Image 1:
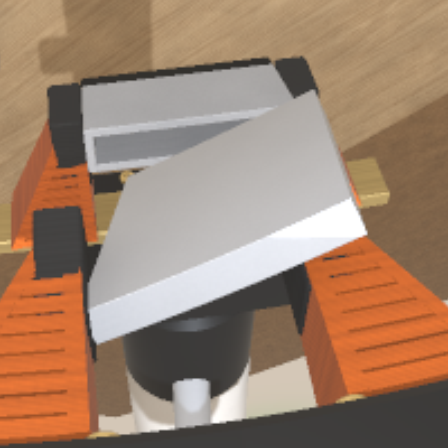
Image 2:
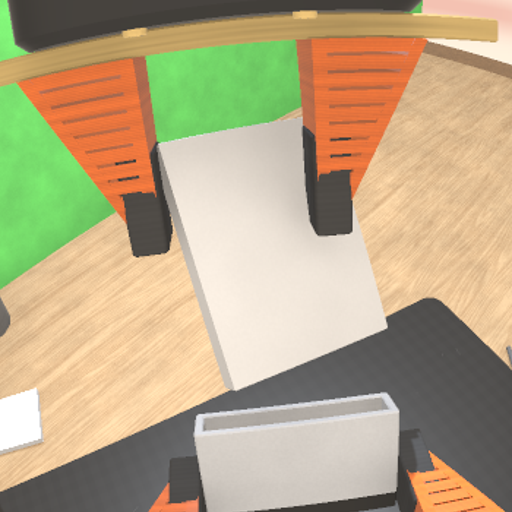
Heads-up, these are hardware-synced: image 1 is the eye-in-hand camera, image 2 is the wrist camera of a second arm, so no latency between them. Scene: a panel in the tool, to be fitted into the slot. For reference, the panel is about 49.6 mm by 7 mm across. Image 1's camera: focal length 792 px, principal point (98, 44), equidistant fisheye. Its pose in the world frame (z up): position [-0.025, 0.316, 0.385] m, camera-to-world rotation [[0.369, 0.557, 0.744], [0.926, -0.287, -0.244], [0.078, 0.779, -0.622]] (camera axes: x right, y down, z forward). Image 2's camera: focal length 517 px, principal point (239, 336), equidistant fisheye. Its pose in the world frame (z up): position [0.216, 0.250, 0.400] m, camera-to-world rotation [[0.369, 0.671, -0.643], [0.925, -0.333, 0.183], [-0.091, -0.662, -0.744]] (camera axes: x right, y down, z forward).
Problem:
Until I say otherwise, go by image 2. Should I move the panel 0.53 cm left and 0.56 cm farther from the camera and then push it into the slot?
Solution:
Not yet. That move goes the wrong way. Swing the panel's back end 12° right and 9° closer to the camera, pivoting on its leading end. Turn it 23° clockwise, as seen from its back end. Shift the panel 0.53 cm left and 0.56 cm closer to the camera. Then slide it straight in.
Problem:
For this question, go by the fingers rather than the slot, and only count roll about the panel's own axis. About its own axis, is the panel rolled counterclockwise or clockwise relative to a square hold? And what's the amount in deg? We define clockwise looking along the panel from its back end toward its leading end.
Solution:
22° counterclockwise
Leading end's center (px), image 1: (225, 146)
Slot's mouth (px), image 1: (193, 140)
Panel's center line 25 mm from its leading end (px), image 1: (223, 187)
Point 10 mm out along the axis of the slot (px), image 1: (199, 159)
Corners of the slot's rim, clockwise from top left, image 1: (93, 138), (289, 114), (289, 141), (96, 165)
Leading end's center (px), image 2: (311, 357)
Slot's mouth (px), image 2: (295, 413)
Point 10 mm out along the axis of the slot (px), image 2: (293, 380)
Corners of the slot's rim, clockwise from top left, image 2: (204, 416), (381, 396), (389, 408), (202, 430)
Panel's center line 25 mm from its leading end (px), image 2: (285, 268)
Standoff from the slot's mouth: 1.40 cm
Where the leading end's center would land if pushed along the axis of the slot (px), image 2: (314, 403)
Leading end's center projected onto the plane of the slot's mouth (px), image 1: (215, 120)
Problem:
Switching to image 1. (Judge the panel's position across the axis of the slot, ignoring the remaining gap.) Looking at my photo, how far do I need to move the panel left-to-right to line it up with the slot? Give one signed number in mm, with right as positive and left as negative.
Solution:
-6.9 mm
